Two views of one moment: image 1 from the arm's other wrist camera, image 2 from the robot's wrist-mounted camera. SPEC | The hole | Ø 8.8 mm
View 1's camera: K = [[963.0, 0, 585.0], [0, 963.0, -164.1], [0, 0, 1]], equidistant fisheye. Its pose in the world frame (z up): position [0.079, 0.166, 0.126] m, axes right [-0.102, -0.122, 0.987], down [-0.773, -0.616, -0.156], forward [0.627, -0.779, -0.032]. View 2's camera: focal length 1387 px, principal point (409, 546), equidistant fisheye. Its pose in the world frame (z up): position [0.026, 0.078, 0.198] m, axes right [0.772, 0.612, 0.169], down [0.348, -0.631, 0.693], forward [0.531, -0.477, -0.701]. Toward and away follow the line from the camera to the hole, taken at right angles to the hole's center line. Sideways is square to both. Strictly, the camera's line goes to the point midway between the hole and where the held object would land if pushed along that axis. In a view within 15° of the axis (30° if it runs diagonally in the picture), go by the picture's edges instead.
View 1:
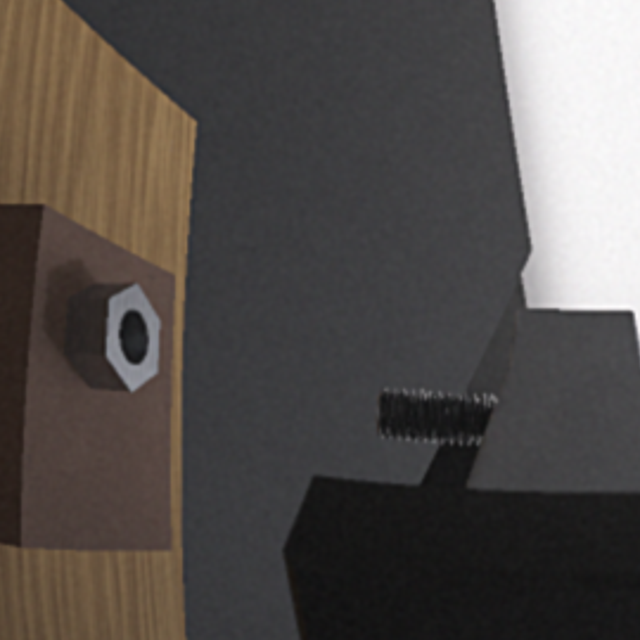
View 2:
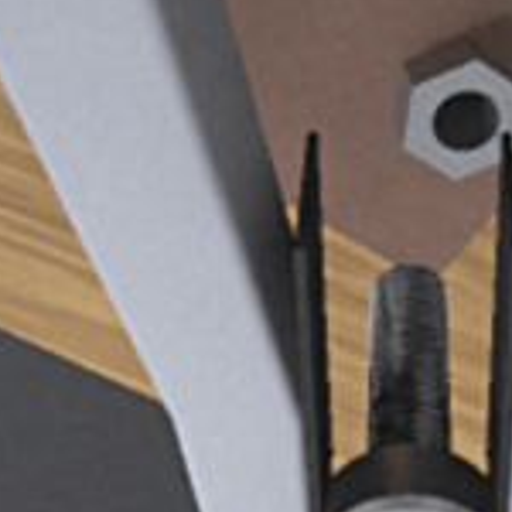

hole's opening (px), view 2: (466, 121)
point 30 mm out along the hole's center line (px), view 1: (315, 337)
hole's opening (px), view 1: (134, 337)
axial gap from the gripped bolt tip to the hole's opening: 36.4 mm
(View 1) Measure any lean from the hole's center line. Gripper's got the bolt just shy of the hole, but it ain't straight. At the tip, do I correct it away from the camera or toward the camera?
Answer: Away
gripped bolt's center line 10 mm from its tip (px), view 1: (450, 418)
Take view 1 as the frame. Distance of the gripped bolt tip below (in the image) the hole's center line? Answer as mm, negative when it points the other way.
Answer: 11.4
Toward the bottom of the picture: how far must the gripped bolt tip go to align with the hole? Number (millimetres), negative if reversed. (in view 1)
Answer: -11.4
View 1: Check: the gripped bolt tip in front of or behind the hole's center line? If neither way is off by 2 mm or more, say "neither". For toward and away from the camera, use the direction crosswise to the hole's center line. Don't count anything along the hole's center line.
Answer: behind
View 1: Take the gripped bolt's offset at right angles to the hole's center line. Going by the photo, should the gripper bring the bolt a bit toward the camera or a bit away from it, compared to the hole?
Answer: A bit toward the camera, 7.1 mm.
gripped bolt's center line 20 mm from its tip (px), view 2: (409, 420)
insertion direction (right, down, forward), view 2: [-0.17, -0.69, 0.70]
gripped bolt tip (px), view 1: (381, 413)
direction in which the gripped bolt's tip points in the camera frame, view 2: [0.00, -0.73, 0.68]
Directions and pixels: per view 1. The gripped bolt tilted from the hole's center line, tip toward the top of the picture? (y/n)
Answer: yes
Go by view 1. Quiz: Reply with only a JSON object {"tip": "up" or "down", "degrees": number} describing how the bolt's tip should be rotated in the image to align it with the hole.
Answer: {"tip": "down", "degrees": 7}
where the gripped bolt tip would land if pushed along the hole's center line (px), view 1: (160, 410)
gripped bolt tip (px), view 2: (409, 291)
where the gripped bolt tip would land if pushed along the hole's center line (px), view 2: (360, 131)
